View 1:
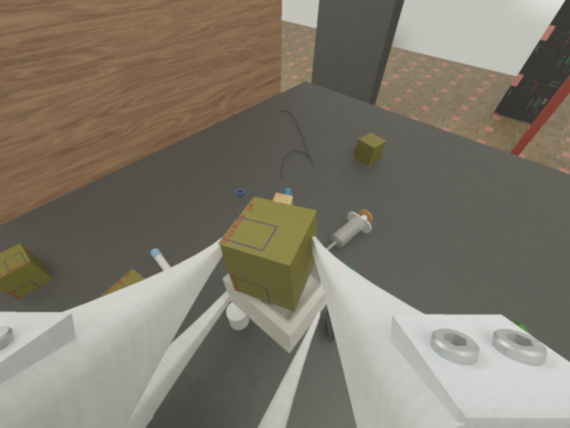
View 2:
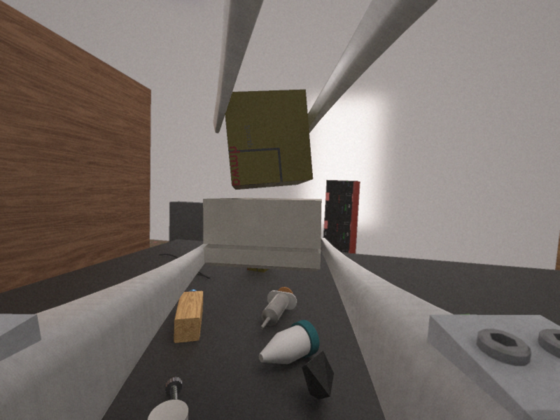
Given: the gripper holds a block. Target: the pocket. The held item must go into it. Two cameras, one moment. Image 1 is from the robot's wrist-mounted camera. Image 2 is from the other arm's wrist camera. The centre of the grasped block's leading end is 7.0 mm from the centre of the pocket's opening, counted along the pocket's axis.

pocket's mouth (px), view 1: (283, 273)
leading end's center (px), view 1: (277, 274)
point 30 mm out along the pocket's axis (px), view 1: (283, 244)
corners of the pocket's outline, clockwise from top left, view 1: (237, 277), (280, 237), (328, 270), (288, 319)
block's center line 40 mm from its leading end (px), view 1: (269, 226)
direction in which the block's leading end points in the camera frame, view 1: [0.07, 0.74, 0.67]
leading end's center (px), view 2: (269, 185)
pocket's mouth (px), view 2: (271, 198)
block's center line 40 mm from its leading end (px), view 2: (262, 106)
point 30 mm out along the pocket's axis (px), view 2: (272, 142)
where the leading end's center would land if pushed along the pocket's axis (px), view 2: (269, 198)
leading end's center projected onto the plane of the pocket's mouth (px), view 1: (277, 280)
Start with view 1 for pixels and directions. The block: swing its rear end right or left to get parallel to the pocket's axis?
right
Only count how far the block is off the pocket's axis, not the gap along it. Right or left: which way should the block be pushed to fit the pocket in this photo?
It should be pushed to the right.
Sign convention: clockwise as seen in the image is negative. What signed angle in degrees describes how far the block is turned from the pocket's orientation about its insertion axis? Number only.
17
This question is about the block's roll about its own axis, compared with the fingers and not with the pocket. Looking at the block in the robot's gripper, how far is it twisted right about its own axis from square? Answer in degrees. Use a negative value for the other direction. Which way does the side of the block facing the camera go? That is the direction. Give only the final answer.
-23
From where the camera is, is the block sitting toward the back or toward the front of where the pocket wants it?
front
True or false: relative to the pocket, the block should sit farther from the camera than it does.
True
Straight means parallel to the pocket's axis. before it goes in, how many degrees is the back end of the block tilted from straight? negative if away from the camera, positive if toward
-4°
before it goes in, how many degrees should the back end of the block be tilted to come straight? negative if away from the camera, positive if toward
+4°
